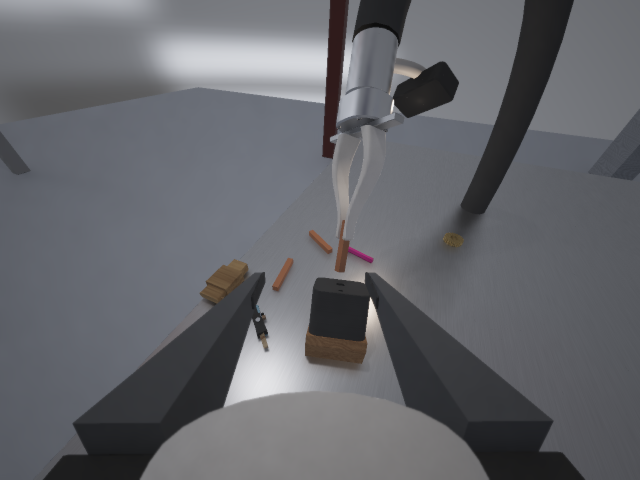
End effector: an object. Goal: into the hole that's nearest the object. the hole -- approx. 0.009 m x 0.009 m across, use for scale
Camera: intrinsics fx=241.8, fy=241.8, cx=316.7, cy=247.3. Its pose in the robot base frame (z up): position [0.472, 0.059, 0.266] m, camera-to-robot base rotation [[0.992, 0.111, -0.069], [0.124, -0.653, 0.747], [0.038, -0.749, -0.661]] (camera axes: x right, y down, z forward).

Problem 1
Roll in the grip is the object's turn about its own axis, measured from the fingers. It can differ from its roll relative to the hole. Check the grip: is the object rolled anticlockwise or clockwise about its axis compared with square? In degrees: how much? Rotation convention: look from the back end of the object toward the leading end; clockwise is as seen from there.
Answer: Unclear from this view: somewhere between 27 degrees clockwise and 36 degrees anticlockwise. A closer look or another angle would help.

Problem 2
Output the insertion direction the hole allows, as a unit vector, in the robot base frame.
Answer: [0.00, -0.57, -0.82]

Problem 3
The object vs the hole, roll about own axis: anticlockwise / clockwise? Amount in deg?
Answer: Hard to tell from this view: probably between 14 degrees clockwise and 50 degrees anticlockwise. I'd look again from closer, or from another side.

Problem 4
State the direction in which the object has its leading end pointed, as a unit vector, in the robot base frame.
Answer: [-0.04, -0.57, -0.82]

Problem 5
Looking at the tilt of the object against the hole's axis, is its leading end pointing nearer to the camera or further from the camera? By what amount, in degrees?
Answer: Can't tell exactly from this view: probably between 26 degrees nearer and 5 degrees further. A closer look or another angle would help.

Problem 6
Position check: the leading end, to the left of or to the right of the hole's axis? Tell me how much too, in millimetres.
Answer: Left, 2.6 mm

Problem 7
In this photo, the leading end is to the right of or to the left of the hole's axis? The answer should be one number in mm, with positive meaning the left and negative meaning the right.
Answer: 2.6

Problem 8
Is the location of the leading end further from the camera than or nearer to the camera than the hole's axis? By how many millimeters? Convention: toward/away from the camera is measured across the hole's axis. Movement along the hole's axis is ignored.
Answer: Can't tell exactly from this view: somewhere between 11.0 mm nearer and 8.0 mm further. A closer look or another angle would help.

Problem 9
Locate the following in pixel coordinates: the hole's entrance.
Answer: (340, 284)

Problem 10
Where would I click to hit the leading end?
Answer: (339, 271)

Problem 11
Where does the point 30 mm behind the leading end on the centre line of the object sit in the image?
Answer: (343, 245)

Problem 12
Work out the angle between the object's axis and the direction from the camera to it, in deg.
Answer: 78 degrees

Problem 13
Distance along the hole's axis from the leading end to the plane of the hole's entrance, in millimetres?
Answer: 14.0 mm

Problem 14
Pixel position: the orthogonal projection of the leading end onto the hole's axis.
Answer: (341, 272)

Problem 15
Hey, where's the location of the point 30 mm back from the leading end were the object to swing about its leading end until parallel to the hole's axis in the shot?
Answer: (342, 245)

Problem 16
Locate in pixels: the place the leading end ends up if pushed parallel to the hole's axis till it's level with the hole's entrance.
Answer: (338, 283)
